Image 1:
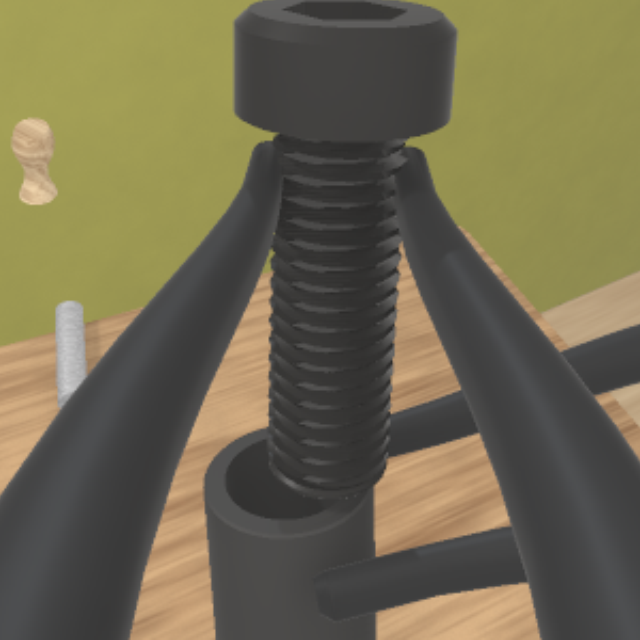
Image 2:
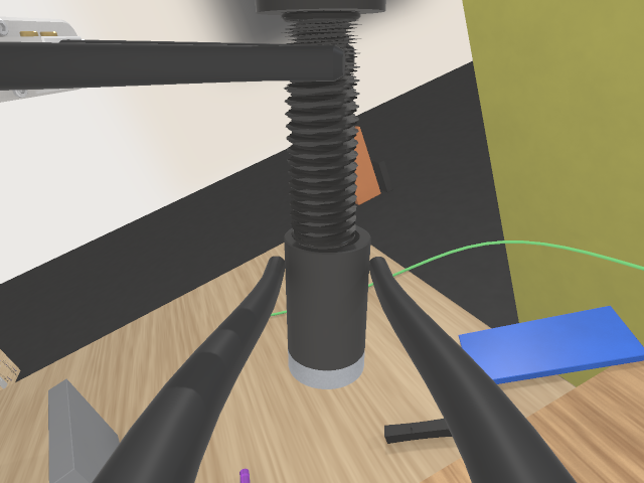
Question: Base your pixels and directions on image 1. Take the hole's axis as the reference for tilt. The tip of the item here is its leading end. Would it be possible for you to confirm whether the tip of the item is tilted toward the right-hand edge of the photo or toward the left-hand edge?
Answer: It is tilted toward the left-hand edge.
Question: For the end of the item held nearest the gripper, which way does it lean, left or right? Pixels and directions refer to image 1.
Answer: right
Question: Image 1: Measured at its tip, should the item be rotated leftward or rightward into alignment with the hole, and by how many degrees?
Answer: Rightward, 4°
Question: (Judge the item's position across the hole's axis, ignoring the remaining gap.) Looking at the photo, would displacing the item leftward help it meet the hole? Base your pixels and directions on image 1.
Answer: Yes
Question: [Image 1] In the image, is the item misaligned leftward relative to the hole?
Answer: No
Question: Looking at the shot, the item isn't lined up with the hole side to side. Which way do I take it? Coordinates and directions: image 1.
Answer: Left
